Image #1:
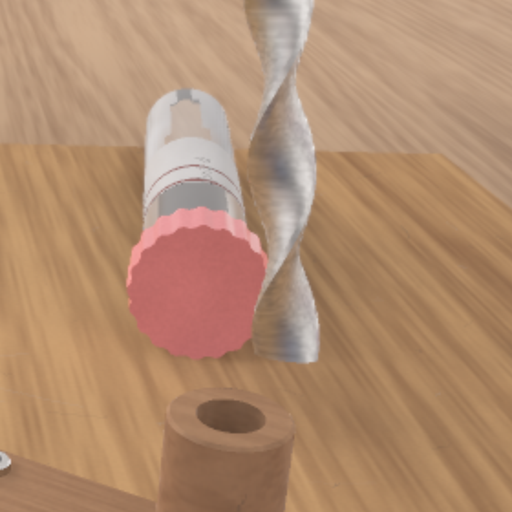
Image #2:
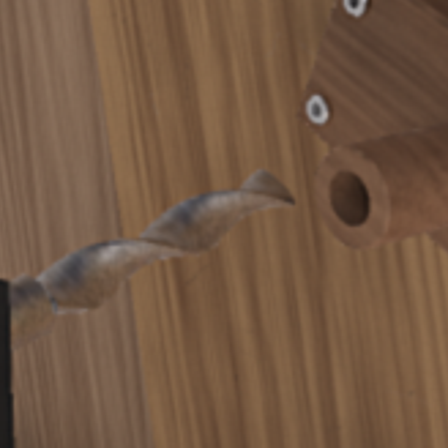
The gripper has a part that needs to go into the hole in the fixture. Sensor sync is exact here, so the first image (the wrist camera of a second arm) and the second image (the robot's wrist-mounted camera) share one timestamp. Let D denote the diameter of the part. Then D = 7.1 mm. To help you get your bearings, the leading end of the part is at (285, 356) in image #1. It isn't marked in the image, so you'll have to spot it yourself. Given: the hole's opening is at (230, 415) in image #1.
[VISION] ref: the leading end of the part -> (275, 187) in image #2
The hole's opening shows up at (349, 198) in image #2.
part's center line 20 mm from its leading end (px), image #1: (281, 168)
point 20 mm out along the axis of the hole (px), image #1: (250, 243)
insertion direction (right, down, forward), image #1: [-0.07, 0.95, 0.30]
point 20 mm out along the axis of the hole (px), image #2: (229, 230)
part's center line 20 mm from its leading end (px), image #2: (164, 241)
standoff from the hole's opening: 8.5 mm
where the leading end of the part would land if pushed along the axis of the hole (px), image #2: (324, 175)
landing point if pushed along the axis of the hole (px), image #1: (276, 429)

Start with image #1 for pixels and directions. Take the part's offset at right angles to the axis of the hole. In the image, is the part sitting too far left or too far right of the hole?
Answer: Right

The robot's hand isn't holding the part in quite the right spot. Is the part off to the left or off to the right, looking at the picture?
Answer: It's off to the right.

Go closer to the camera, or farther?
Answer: Farther.

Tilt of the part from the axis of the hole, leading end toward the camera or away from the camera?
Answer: toward

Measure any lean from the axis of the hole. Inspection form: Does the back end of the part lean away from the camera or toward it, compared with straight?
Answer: The back end leans 5.9° away from the camera.

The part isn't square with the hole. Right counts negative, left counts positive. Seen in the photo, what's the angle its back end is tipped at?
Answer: 7.8°

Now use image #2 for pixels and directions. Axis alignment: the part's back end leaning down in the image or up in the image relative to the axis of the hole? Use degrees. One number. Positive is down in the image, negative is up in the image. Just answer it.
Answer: 9.0

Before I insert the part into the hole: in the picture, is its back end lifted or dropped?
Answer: Dropped
